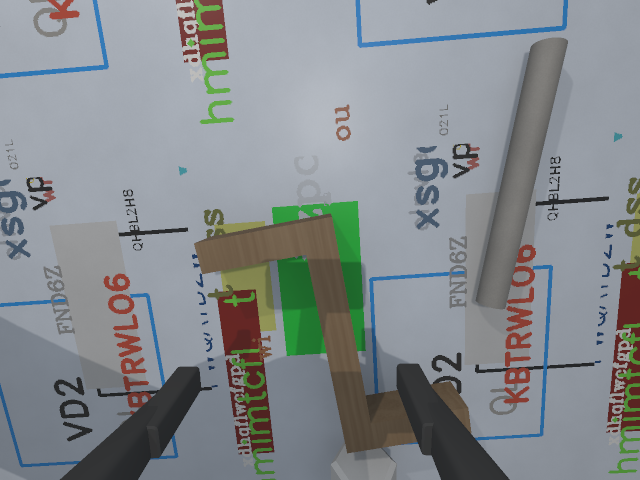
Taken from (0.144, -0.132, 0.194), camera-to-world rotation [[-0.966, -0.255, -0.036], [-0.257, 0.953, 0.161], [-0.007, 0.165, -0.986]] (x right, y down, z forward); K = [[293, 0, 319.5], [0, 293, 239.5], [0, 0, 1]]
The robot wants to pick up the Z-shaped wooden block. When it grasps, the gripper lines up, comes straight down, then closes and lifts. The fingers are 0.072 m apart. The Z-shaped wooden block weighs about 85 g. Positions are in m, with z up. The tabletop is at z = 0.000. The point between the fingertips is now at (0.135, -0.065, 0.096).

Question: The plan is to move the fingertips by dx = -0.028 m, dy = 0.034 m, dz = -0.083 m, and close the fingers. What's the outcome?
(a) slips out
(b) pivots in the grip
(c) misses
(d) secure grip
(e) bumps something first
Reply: d

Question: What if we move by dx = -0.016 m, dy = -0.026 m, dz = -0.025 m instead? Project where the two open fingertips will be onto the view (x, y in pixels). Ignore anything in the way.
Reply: (272, 298) and (435, 296)

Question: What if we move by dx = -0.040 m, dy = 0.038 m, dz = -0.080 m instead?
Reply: (298, 367) and (407, 365)
